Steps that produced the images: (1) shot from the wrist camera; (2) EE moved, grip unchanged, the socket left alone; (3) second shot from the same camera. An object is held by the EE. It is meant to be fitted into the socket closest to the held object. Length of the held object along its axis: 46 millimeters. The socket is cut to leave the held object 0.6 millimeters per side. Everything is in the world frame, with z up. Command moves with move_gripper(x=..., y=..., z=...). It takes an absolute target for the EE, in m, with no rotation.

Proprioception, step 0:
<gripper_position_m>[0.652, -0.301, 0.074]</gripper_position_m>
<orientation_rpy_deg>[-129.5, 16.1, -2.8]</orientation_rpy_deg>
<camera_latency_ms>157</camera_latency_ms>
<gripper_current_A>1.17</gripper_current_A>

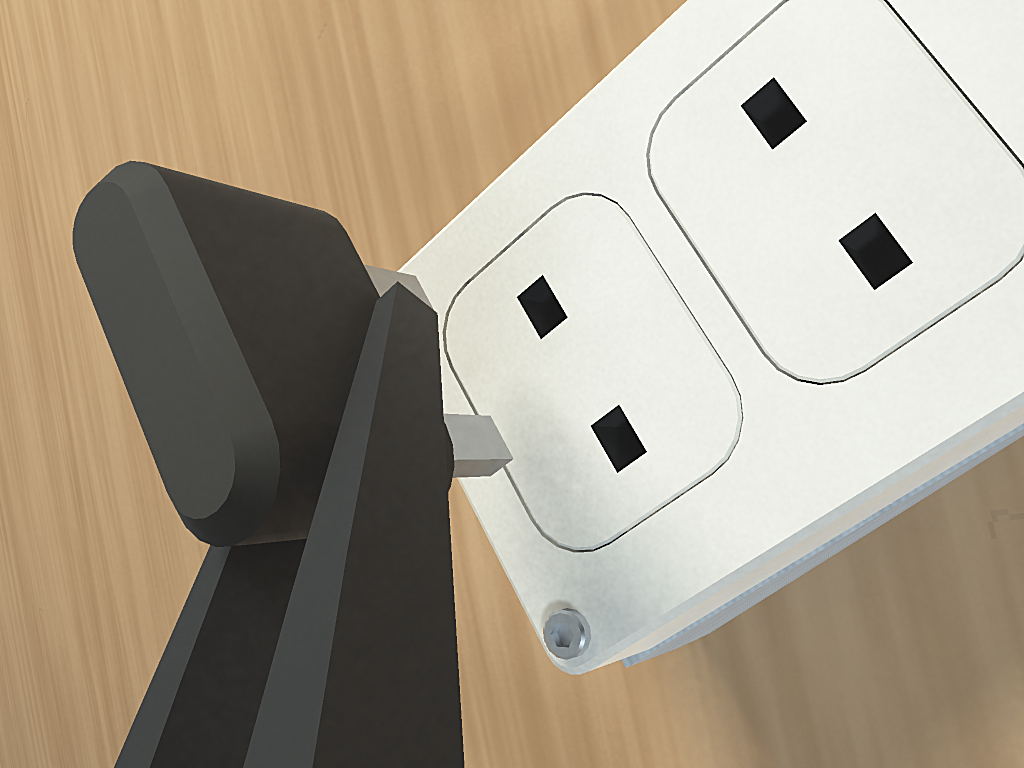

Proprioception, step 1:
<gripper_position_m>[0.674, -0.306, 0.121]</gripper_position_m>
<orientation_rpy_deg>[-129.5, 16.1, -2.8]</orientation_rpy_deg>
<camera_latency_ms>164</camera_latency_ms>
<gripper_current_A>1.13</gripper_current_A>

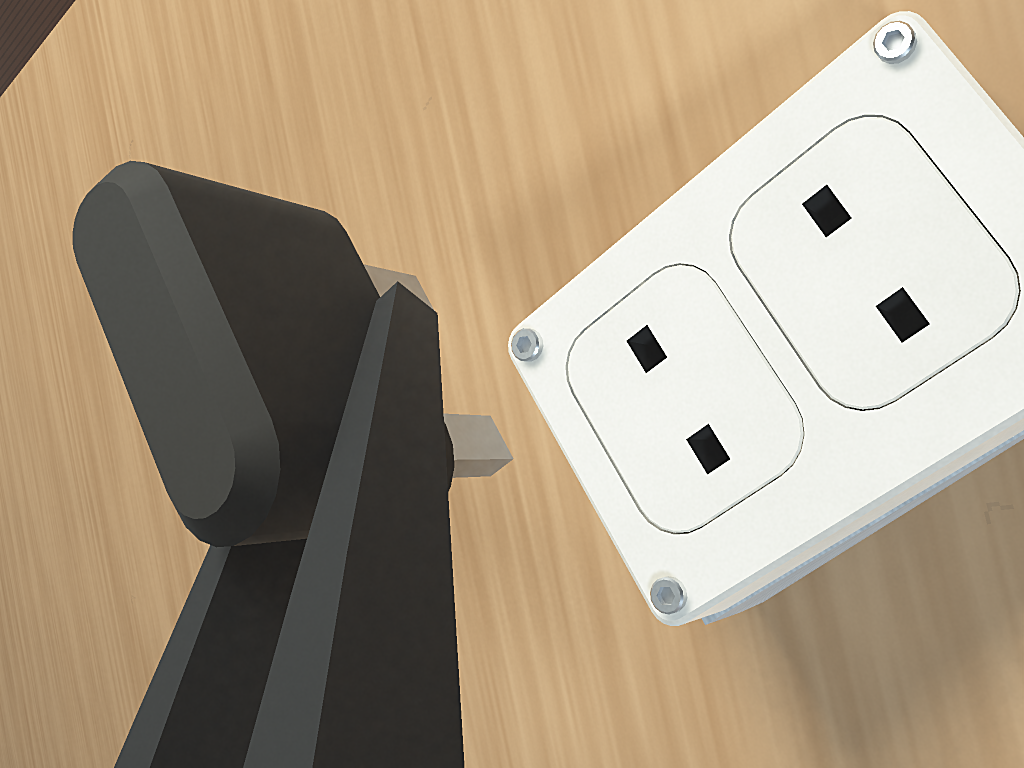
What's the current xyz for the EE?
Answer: [0.674, -0.306, 0.121]
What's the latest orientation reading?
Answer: [-129.5, 16.1, -2.8]
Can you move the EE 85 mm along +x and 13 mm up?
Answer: move_gripper(x=0.759, y=-0.306, z=0.134)
